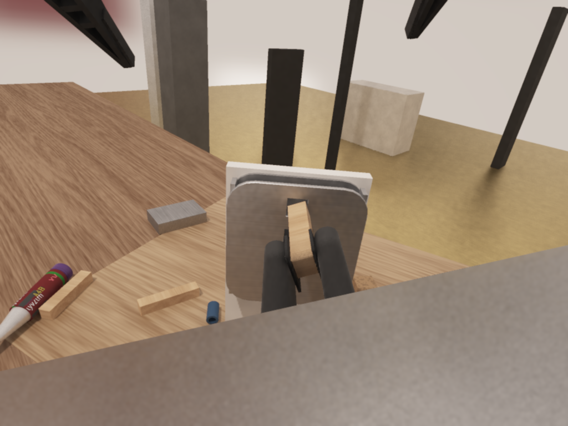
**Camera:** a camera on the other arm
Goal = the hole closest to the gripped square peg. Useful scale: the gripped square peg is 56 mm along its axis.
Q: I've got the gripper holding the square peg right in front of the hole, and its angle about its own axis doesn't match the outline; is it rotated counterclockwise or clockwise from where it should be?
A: It's rotated 22° counterclockwise from where it should be.
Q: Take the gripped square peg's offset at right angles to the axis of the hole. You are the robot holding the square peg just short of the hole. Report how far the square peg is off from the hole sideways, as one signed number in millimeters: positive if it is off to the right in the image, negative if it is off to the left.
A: +1.1 mm
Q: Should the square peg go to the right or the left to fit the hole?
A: It should go to the left.
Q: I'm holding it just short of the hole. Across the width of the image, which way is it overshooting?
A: To the right.
